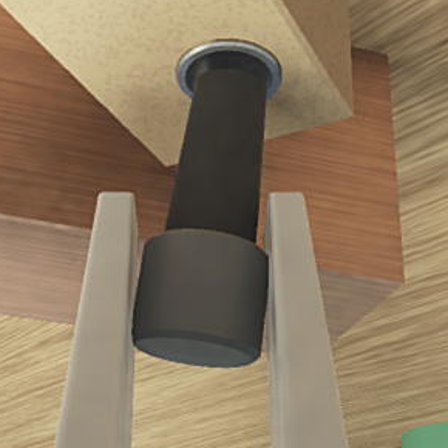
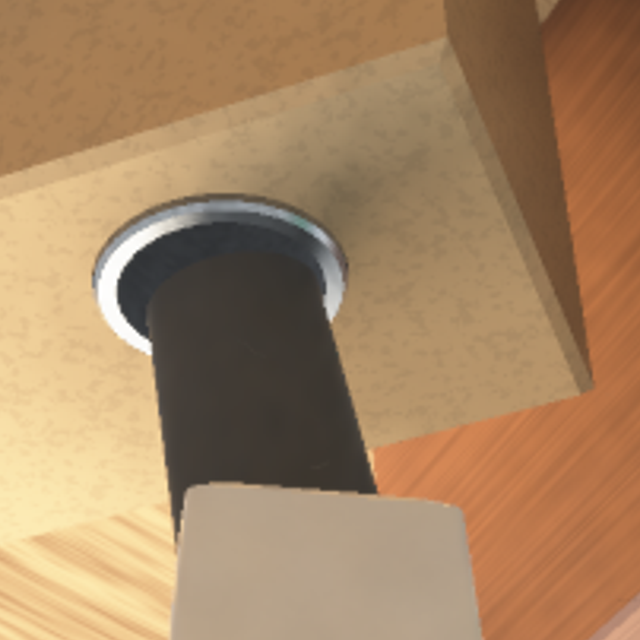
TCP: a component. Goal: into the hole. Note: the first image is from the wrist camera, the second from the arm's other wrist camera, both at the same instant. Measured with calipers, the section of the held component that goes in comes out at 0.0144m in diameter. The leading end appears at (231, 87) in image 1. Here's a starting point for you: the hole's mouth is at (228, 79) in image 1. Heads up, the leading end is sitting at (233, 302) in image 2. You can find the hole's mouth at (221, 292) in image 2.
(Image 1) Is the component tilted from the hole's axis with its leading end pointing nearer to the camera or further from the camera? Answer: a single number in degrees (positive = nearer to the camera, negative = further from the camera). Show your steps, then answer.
Leading end at (231, 87)
30 mm back along its center line: (207, 255)
If it were straight, that would be at (226, 246)
The difference has a component of 12.7 px further from the camera
At about 2.97 px/mm, that's 12.7 / 2.97 = 4.3 mm
Its rear end leans asin(4.3 / 30) = 8° that way, so its leading end points nearer to the camera
Final answer: +8
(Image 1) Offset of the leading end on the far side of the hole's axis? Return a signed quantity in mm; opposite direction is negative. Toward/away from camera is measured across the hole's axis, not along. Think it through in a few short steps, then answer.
Image 1: leading end at (231, 87), hole at (228, 79)
Image 2: leading end at (233, 302), hole at (221, 292)
Let g be the gap along the axis, d the offset away from image 1's camera, and s the offset to the right in image 1
s ≈ 0.5 mm
In image 1 it looks 1.4 mm out along the axis: 0.78 g + 0.62 d = 1.4
In image 2 it looks 0.8 mm across the axis (right is positive): 0.99 d + 0.13 s = 0.8
Solving: g = 1.2 mm, d = 0.7 mm
Final answer: +0.7
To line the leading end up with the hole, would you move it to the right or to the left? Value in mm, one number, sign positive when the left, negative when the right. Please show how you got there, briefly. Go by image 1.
Leading end at (231, 87), hole at (228, 79)
Gap along the axis ≈ 1.2 mm
Pushed straight in, it lands at (231, 82)
Its miss has a component of 3.0 px to the right
Scale that way ≈ 5.95 px/mm
Offset = 3.0 / 5.95 = 0.5 mm
Final answer: +0.5
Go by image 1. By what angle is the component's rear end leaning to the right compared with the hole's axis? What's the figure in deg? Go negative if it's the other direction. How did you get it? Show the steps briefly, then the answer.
Leading end at (231, 87)
30 mm back along its center line: (207, 255)
If it were straight, that would be at (226, 246)
The difference has a component of 18.8 px to the left
At about 6.48 px/mm, that's 18.8 / 6.48 = 2.9 mm
Its rear end leans asin(2.9 / 30) = 6° that way, so its leading end points to the right
Final answer: -6
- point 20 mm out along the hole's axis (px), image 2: (233, 534)
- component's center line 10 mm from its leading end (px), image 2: (258, 427)
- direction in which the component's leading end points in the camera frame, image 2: [-0.18, -0.92, 0.36]
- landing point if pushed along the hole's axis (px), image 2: (232, 288)
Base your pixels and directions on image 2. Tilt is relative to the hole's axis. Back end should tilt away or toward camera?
toward
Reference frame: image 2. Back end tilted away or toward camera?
away
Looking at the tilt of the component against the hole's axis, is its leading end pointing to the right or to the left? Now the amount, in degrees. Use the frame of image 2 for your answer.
7° left
